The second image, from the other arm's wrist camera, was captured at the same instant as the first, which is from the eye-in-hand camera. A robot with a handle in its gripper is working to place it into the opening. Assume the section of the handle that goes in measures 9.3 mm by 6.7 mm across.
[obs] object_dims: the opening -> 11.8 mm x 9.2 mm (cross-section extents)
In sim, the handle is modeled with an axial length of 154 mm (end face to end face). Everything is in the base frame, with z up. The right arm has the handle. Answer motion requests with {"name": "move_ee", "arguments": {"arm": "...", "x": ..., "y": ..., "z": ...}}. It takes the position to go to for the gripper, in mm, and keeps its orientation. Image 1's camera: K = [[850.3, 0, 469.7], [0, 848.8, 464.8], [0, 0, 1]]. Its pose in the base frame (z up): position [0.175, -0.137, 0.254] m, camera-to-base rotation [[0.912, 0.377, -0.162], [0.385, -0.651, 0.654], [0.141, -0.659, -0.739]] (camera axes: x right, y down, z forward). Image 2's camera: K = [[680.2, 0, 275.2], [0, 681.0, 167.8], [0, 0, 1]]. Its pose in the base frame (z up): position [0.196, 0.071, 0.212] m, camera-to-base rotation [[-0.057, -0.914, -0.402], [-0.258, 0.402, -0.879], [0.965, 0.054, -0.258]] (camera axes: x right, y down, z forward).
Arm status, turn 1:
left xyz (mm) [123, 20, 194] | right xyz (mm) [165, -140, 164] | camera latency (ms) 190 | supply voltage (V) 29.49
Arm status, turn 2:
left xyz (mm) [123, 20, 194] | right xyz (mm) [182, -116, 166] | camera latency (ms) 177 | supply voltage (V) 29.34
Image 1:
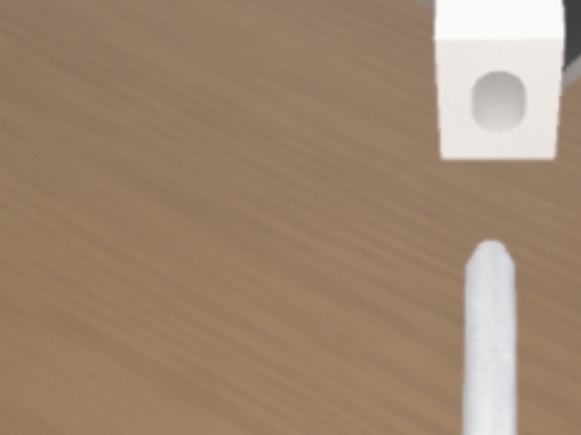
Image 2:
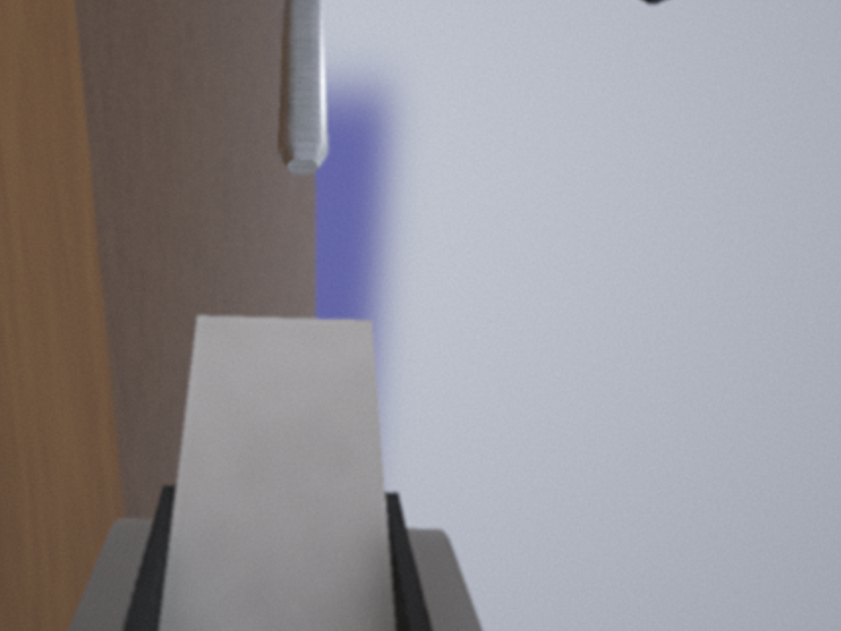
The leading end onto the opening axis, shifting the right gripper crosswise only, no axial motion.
{"name": "move_ee", "arguments": {"arm": "right", "x": 183, "y": -115, "z": 164}}
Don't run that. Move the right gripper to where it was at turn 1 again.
{"name": "move_ee", "arguments": {"arm": "right", "x": 165, "y": -140, "z": 164}}
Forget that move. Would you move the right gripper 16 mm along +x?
{"name": "move_ee", "arguments": {"arm": "right", "x": 198, "y": -116, "z": 166}}
